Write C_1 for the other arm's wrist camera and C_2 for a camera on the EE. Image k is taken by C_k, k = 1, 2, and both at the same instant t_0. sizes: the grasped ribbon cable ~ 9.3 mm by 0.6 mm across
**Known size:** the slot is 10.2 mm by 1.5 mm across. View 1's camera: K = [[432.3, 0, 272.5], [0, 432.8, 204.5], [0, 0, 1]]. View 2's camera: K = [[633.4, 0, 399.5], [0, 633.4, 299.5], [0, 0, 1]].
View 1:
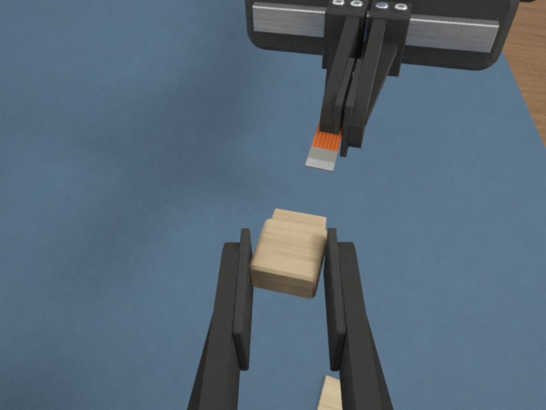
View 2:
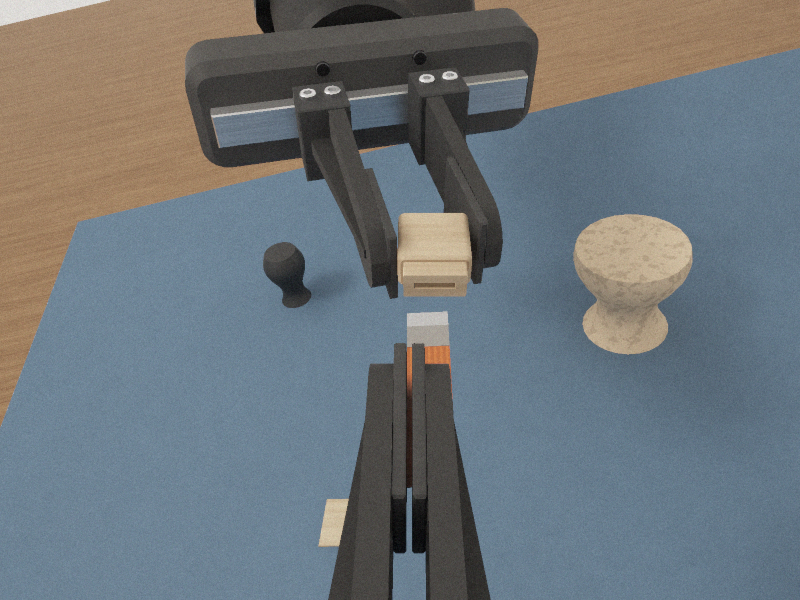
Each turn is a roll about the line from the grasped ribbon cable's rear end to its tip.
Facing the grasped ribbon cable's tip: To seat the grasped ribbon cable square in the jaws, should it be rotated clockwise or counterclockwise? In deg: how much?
Counterclockwise, 4°
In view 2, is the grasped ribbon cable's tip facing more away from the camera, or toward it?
Away
